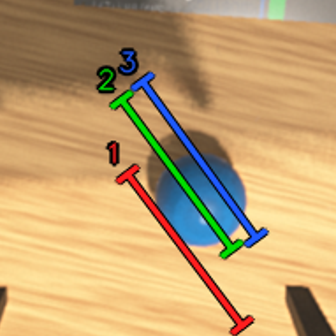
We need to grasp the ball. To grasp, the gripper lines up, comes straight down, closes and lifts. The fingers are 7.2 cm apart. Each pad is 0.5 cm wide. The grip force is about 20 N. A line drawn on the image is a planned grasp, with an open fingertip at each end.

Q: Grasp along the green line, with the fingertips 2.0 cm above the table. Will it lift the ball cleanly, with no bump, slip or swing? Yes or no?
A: Yes
